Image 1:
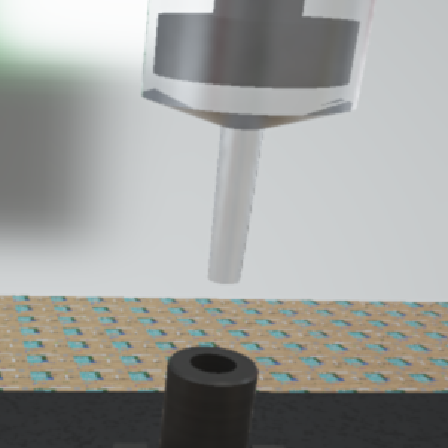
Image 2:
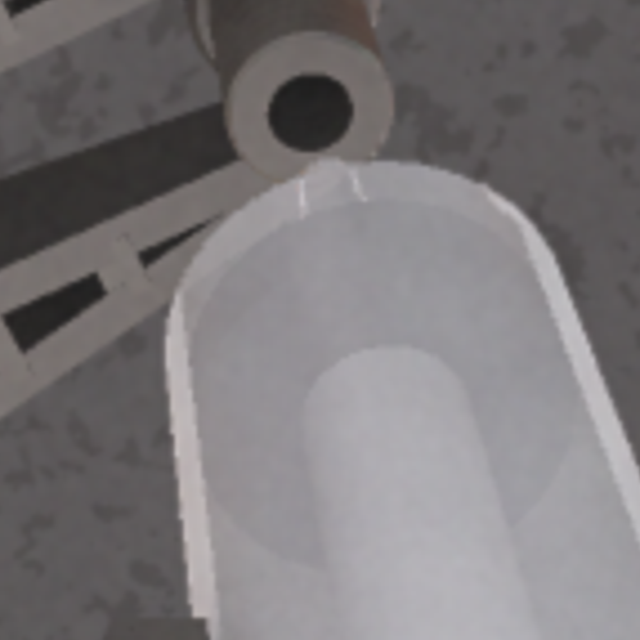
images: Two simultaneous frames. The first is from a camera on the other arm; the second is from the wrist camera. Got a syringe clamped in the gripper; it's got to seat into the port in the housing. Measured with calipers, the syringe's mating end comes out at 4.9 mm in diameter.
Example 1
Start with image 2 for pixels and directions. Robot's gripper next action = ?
It's lined up and straight, so guide it straight in.
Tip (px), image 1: [223, 279]
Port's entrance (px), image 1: [213, 363]
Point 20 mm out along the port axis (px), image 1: [232, 210]
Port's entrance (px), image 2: [310, 113]
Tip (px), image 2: [328, 185]
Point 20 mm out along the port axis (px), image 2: [342, 245]
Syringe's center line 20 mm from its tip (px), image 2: [364, 335]
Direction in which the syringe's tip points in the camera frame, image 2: [-0.02, -0.54, 0.84]
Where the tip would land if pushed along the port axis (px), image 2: [310, 113]
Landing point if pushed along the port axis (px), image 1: [213, 363]
